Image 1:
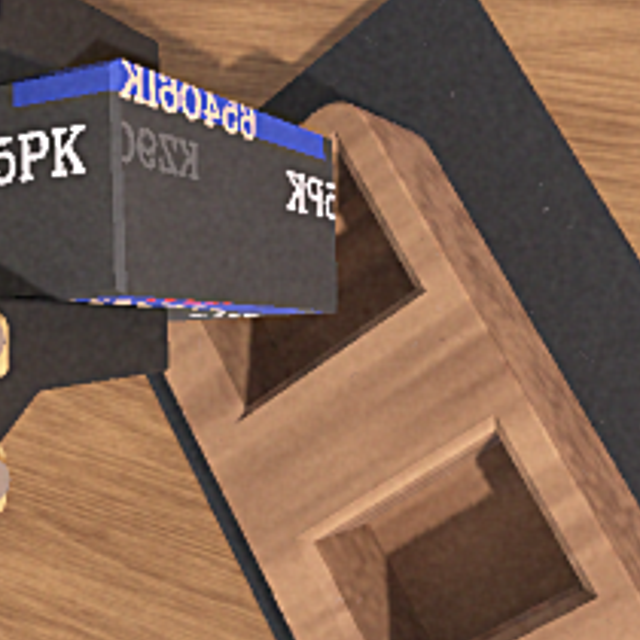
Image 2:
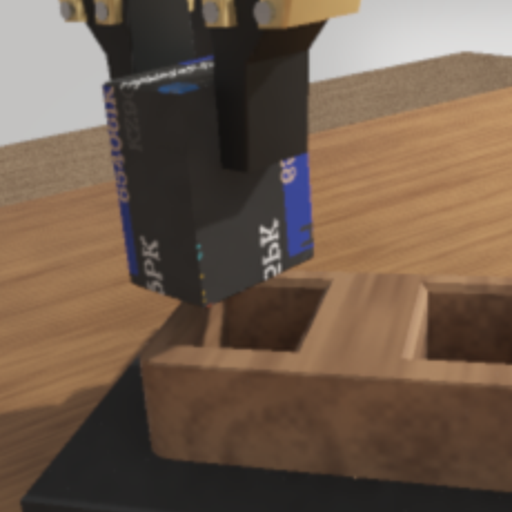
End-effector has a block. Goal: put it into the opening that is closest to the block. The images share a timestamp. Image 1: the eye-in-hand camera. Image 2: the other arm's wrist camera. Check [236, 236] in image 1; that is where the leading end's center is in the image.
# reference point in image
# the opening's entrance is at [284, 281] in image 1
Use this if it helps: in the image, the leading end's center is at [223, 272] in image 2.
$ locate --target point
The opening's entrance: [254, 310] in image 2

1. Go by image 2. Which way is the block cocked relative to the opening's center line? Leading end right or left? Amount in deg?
1° right
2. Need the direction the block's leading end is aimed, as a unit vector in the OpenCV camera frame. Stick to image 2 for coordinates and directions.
[0.10, 0.92, 0.38]
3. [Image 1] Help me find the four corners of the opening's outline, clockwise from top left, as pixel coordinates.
[171, 274], [331, 147], [411, 288], [239, 408]
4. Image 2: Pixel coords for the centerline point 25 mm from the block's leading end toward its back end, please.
[214, 179]
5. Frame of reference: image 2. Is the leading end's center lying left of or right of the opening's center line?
Left
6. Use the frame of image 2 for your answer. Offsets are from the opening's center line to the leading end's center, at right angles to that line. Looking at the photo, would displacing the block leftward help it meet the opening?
No
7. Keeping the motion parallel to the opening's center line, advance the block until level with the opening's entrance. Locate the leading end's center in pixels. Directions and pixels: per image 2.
[227, 307]
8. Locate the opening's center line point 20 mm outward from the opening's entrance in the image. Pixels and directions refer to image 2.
[249, 237]
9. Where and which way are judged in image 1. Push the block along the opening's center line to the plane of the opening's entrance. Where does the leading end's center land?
[268, 241]
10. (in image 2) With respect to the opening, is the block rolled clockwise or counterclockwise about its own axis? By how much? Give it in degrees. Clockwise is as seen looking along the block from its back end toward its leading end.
29° clockwise
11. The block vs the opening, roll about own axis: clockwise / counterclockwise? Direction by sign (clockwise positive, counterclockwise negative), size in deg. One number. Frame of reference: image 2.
+29
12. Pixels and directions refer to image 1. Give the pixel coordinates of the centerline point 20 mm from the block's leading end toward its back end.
[160, 222]
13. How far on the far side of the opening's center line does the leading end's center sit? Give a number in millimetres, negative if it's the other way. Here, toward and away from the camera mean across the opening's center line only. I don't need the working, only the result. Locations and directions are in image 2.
+3.3
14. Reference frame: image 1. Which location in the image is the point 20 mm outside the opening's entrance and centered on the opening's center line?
[217, 274]
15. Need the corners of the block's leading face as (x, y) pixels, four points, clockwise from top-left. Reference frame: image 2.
[135, 285], [239, 241], [310, 259], [204, 309]
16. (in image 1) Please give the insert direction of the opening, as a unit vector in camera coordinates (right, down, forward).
[0.41, -0.02, 0.91]
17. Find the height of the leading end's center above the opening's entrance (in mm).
9.9
